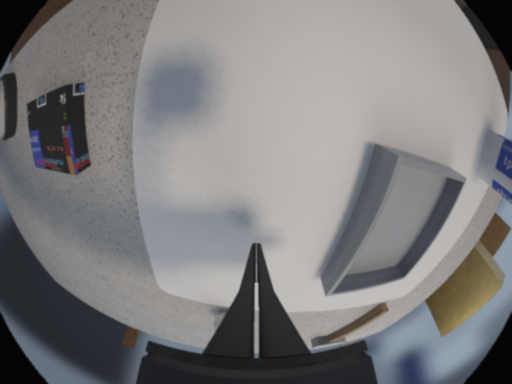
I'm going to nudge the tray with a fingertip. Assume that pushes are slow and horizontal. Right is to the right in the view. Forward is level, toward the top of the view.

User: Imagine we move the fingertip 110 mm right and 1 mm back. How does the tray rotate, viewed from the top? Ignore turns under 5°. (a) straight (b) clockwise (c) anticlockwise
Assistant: a
